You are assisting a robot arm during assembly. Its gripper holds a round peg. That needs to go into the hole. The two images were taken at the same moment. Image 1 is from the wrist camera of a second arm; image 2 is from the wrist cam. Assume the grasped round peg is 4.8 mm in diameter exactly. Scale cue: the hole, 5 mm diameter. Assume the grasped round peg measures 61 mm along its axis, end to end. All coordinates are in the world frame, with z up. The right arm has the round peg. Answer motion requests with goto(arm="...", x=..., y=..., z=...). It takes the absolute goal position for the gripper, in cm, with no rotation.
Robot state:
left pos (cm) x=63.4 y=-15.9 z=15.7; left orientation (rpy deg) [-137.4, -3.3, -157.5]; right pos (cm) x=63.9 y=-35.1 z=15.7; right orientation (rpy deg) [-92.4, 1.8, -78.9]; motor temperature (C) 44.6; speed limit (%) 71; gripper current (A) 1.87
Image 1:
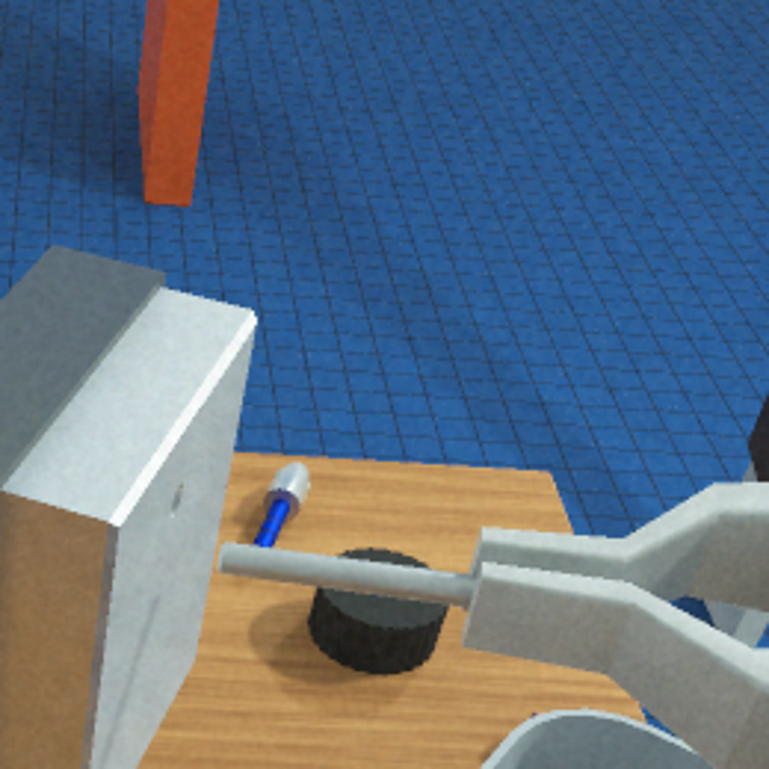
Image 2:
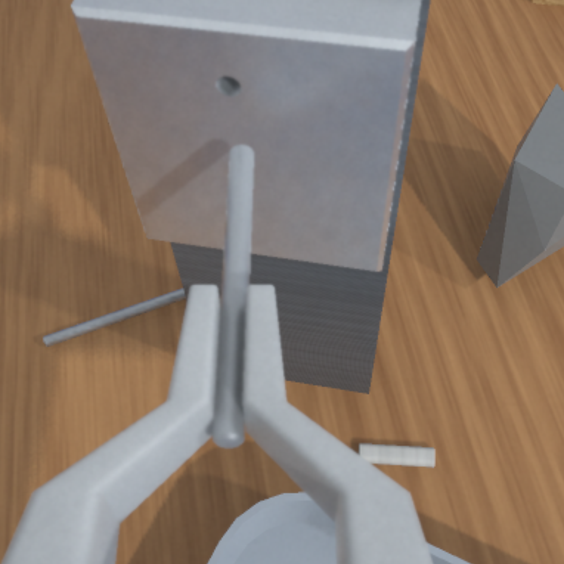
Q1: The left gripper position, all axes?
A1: x=63.4 y=-15.9 z=15.7
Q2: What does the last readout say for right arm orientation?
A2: [-92.4, 1.8, -78.9]
